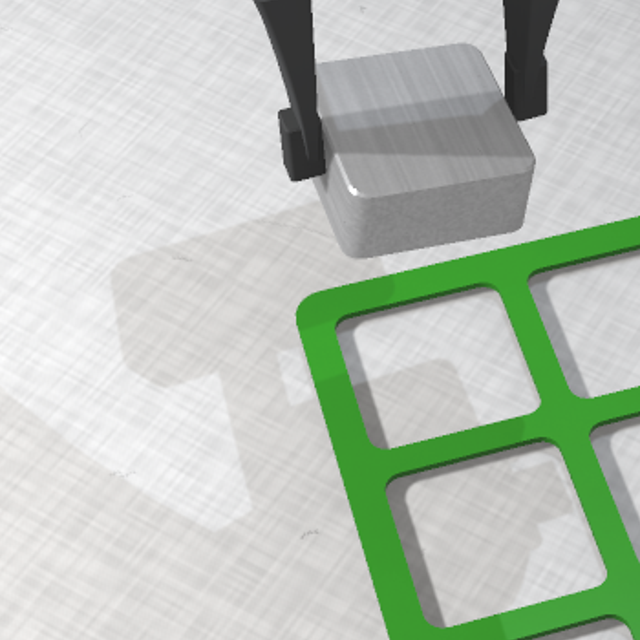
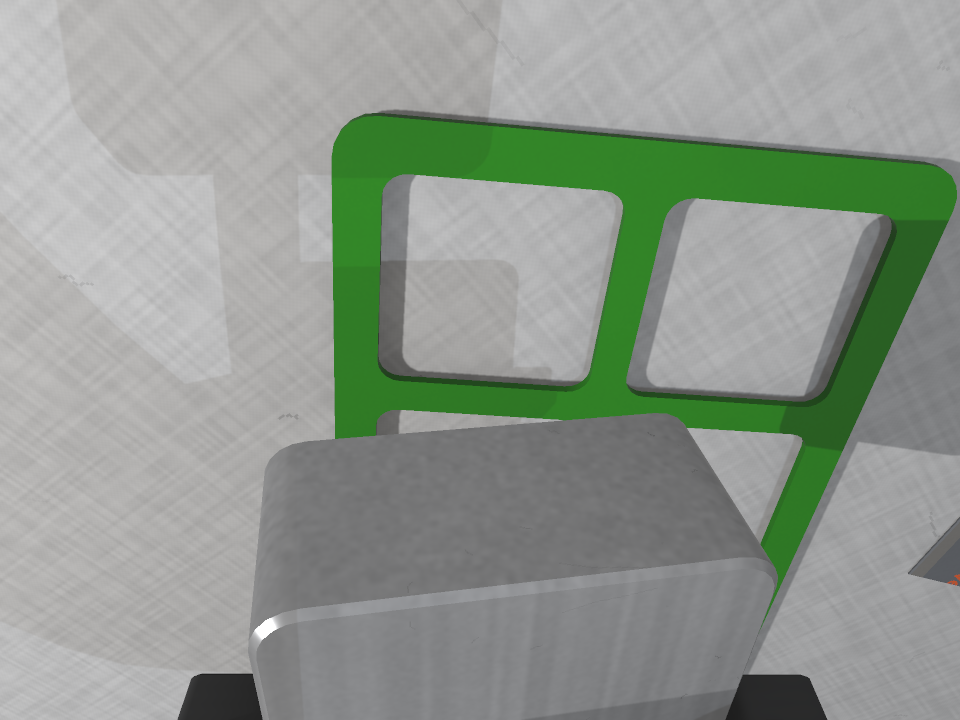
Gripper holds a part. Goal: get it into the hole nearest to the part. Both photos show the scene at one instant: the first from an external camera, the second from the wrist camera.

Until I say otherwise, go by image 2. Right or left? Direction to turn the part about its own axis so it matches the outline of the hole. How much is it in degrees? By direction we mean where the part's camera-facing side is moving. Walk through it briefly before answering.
Across its leading end, its midline runs from (290, 592) to (652, 551)
Matched to the hole, that would run from (289, 584) to (650, 558)
So it's rolled about 3° left
Final answer: 3° right

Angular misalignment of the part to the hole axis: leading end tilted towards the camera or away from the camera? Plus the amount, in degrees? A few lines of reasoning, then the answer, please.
If it were straight, the part would be seen about 49° from end-on
It's seen about 50° from end-on
Its rear end leans 50 - 49 = 1° away from the camera, so its leading end points towards the camera
Final answer: 1° towards

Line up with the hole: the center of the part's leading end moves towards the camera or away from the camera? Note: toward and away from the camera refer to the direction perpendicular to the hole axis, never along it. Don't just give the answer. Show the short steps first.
Image 2: leading end at (478, 571), hole at (494, 292)
Image 1: leading end at (407, 179), hole at (436, 362)
Let g be the gap along the axis, d the offset away from image 2's camera, and s the offset to the right in image 2
s ≈ -4.7 mm
In image 2 it looks 33.2 mm out along the axis: 0.47 g + 0.88 d + 0.03 s = 33.2
In image 1 it looks 44.1 mm out along the axis: 0.62 g - 0.73 d + 0.29 s = 44.1
Solving: g = 72.4 mm, d = -0.8 mm
Final answer: Away

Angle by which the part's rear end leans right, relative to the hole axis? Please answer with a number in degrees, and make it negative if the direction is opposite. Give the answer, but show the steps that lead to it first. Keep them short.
Leading end at (478, 571)
10 mm back along its center line: (493, 642)
If it were straight, that would be at (480, 642)
The difference has a component of 13.5 px right
At about 9.11 px/mm, that's 13.5 / 9.11 = 1.5 mm
Its rear end leans asin(1.5 / 10) = 9° that way, so its leading end points left
Final answer: 9
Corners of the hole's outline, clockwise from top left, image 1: (331, 317), (495, 278), (546, 409), (373, 453)
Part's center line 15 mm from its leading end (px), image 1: (414, 135)
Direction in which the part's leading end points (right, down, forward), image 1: [-0.14, 0.74, 0.66]
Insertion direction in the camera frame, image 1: [0.00, 0.72, 0.69]
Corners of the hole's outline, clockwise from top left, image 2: (382, 172), (629, 192), (587, 393), (377, 379)
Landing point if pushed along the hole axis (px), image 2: (471, 290)
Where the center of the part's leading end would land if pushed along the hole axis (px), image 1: (419, 366)

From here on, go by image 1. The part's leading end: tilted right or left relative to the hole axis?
Left

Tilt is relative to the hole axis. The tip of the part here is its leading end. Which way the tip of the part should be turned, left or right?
It should be turned to the right.
